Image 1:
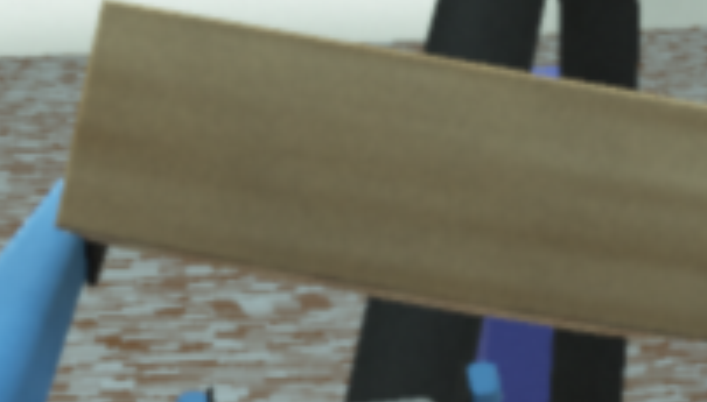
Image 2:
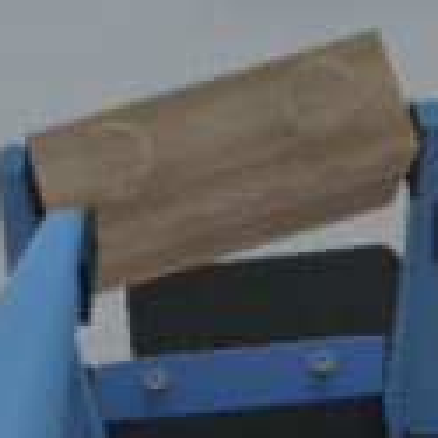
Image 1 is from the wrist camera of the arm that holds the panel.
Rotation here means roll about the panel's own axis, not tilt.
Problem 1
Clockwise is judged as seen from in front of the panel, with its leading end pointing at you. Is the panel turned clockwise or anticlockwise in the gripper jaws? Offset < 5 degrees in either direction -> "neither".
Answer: anticlockwise

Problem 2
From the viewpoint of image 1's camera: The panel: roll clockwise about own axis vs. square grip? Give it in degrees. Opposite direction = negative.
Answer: 11.2

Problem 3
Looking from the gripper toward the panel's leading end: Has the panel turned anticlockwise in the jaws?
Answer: no

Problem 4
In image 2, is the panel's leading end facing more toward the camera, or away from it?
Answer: toward
